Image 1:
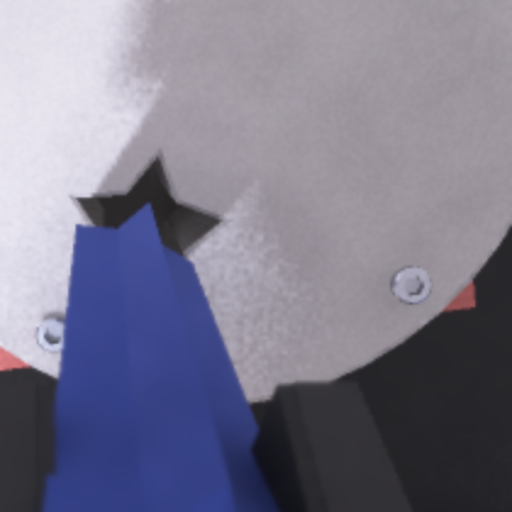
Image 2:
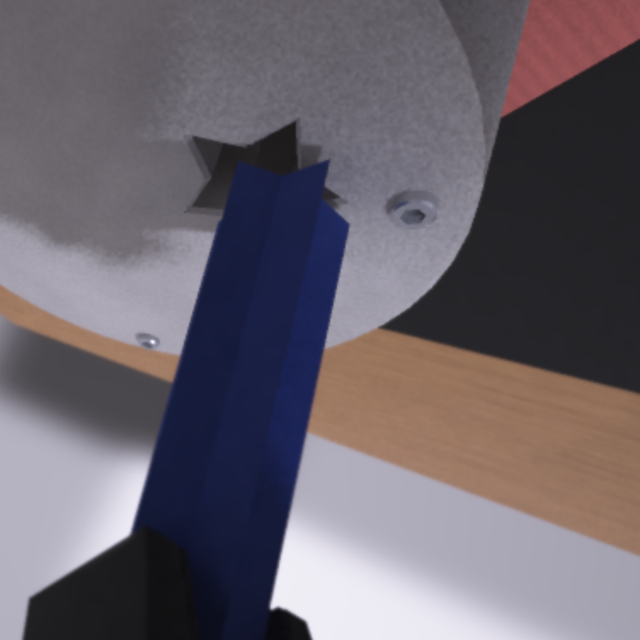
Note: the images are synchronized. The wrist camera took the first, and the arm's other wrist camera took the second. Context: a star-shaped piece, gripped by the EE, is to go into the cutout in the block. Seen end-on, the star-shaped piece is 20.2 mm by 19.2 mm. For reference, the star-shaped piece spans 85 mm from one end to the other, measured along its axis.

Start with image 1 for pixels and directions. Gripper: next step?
Swing the star-shaped piece's back end 5.6 degrees toward the top of the picture, pivoting on its tip. Turn it 9.6 degrees anticlockwise, as seen from its back end. Move the star-shaped piece 2.9 mm to the right and 4.1 mm toward the top of the picture. Then guide it straight in.
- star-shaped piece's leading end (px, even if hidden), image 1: [127, 259]
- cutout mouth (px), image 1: [145, 233]
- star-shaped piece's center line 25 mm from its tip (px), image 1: [133, 310]
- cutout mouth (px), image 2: [254, 187]
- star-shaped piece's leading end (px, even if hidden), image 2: [283, 200]
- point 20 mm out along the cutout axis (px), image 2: [217, 297]
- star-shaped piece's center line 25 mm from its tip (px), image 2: [248, 339]
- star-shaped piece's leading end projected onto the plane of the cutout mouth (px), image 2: [287, 189]
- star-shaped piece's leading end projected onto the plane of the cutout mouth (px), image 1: [127, 257]

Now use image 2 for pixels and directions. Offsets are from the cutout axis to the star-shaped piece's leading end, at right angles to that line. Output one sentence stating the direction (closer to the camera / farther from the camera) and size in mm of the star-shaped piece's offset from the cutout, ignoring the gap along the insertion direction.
The star-shaped piece is 1.3 mm closer to the camera.

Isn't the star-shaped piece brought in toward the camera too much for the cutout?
Yes
